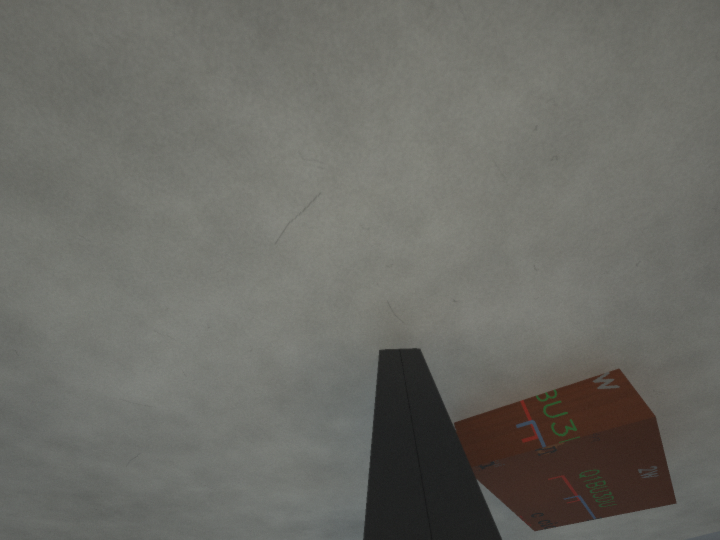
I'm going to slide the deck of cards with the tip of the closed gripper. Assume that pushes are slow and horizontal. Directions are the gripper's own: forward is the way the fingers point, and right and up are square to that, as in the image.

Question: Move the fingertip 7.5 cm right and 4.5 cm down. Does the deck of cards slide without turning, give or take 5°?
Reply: No

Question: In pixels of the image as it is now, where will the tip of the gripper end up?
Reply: (582, 424)

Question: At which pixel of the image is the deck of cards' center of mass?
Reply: (569, 464)
